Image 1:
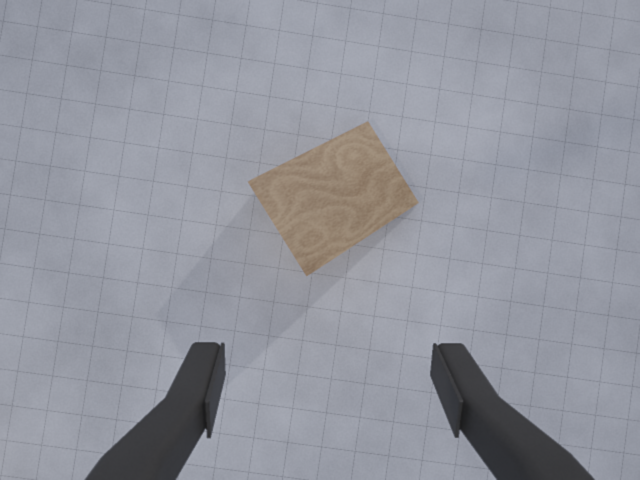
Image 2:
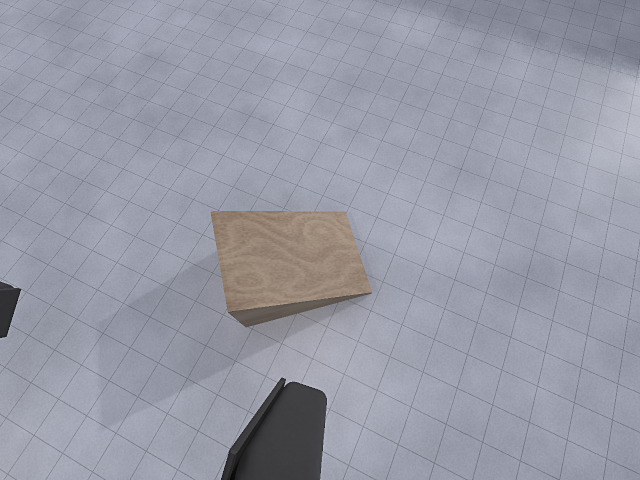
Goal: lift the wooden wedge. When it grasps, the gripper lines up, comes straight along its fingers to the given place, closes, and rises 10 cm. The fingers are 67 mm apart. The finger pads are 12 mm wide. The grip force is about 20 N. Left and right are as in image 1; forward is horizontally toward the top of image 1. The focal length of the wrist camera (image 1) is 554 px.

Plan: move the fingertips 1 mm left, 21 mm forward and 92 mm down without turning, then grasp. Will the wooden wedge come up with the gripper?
No.

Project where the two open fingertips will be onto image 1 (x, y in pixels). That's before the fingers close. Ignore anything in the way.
(248, 279) and (384, 280)

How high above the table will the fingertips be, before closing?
18 mm

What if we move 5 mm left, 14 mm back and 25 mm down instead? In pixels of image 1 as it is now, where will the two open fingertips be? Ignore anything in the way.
(219, 385) and (400, 385)

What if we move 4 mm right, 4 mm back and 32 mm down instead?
(246, 354) and (421, 354)

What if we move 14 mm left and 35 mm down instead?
(200, 342) and (374, 342)

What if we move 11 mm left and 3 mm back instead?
(190, 368) and (397, 368)

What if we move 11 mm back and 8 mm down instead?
(228, 386) and (425, 386)

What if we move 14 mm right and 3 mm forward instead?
(269, 348) and (473, 349)

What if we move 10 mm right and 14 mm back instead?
(255, 400) and (460, 400)

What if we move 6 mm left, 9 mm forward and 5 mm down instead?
(209, 329) and (409, 330)
